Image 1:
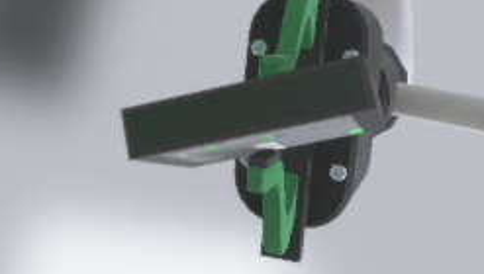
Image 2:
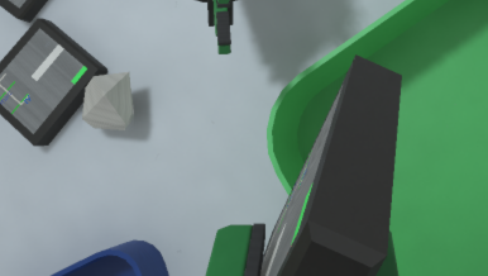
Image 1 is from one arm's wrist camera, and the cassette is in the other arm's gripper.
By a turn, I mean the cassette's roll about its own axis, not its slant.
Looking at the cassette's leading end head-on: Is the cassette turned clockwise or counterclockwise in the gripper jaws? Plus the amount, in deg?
19.7° counterclockwise
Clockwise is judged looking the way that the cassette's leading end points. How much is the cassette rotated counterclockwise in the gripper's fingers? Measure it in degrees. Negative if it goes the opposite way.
-19.7
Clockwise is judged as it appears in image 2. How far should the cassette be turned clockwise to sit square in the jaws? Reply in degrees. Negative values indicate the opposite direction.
-19.7
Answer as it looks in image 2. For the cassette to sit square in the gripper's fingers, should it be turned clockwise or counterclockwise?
Counterclockwise
